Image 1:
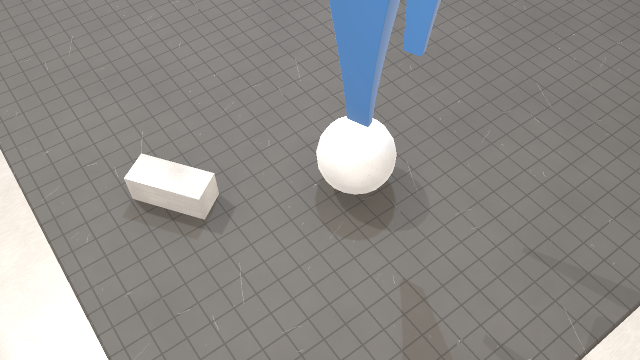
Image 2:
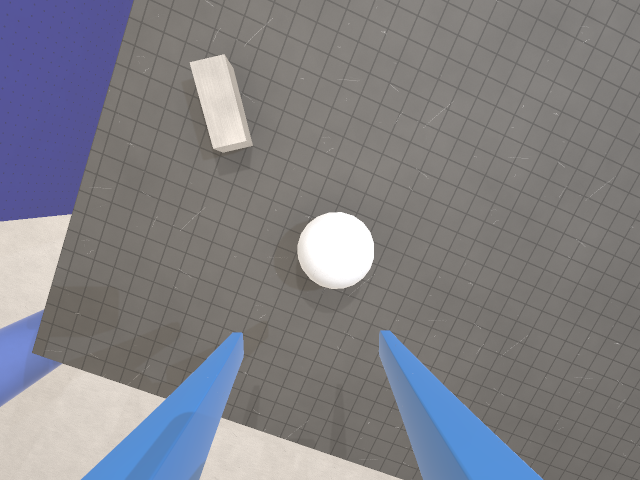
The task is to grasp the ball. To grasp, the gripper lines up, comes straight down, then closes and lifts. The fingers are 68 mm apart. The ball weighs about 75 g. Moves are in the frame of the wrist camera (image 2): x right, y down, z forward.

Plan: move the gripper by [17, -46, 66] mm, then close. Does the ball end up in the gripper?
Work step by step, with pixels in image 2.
Open fingertips: [290, 248] and [385, 248]
Their height above the table: 59 mm
Way in: clear.
The fingers overlap it by 3 mm from their tips.
They meet a corner or a slope.
That's too steep for friction to hold.
Answer: No.

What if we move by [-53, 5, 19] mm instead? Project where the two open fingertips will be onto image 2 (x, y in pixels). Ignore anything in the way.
[157, 342] and [278, 340]

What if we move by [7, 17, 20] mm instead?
[264, 361] and [384, 359]

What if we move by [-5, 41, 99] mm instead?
[267, 352] and [349, 351]

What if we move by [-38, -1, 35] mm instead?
[196, 323] and [307, 321]
